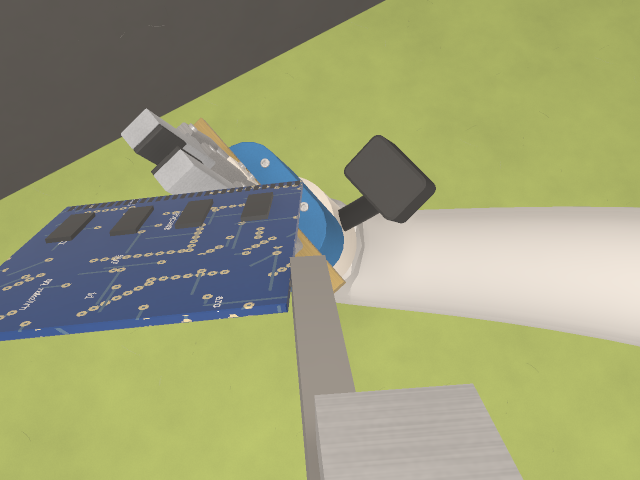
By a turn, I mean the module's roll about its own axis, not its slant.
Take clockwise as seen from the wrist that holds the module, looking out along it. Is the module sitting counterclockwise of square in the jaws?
yes
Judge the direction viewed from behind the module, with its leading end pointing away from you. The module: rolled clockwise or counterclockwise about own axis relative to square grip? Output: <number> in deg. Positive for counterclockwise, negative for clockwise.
+5
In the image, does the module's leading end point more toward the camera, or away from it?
away
